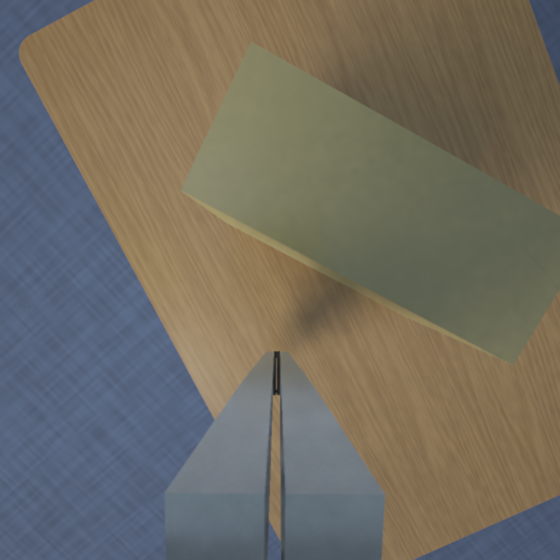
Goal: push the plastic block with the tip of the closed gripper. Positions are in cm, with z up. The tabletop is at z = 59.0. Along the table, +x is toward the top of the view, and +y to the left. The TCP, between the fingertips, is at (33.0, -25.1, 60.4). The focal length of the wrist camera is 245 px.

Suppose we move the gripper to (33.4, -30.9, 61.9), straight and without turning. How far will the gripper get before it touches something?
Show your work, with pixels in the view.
Path of the gripper's tip: (276, 364) to (410, 369)
Height above the table: 1.4 cm to 2.9 cm
Nothing is in the way.
Answer: All the way

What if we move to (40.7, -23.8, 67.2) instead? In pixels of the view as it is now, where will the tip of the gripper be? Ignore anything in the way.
(206, 123)

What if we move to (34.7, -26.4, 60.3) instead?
(303, 330)

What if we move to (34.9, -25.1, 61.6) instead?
(276, 333)
